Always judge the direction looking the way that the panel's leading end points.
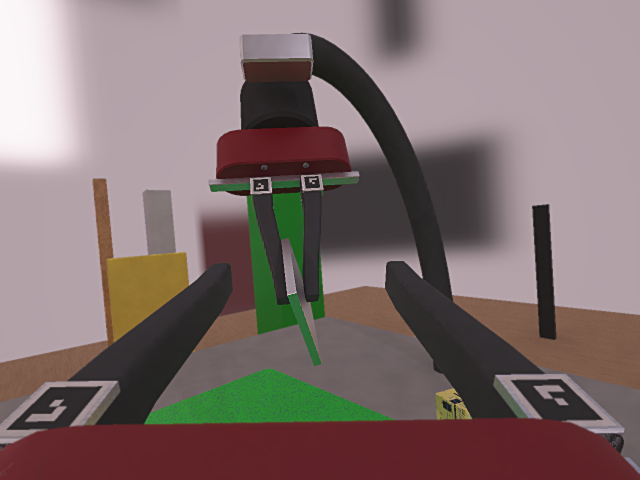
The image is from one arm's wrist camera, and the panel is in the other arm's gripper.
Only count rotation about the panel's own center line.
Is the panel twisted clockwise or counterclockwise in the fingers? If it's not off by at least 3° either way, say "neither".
Clockwise
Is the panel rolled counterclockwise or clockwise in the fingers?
Clockwise
